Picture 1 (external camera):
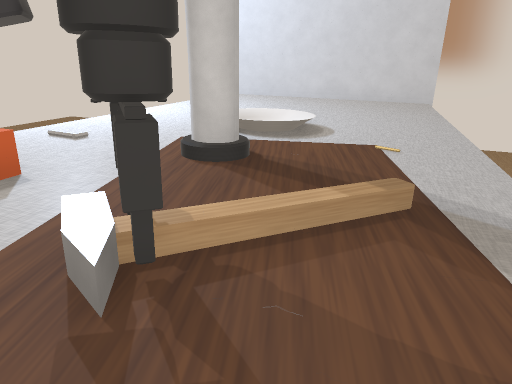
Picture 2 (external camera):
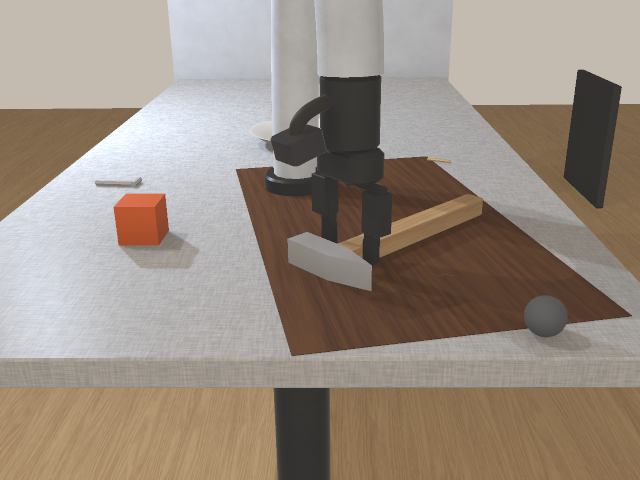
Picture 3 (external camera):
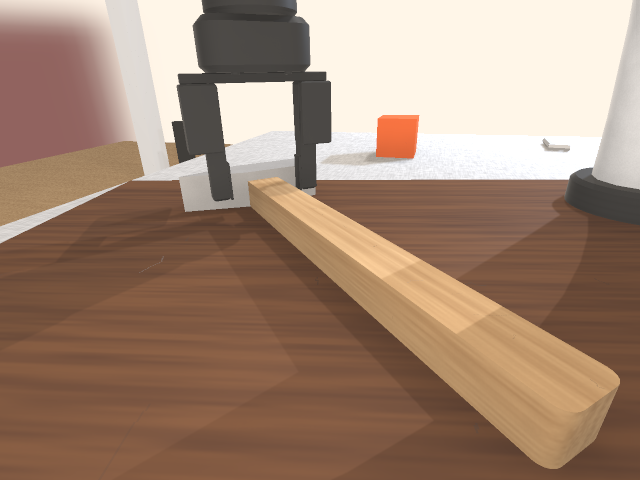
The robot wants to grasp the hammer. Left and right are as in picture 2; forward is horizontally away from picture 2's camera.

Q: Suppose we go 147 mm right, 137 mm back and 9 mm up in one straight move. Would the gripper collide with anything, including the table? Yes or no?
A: Yes
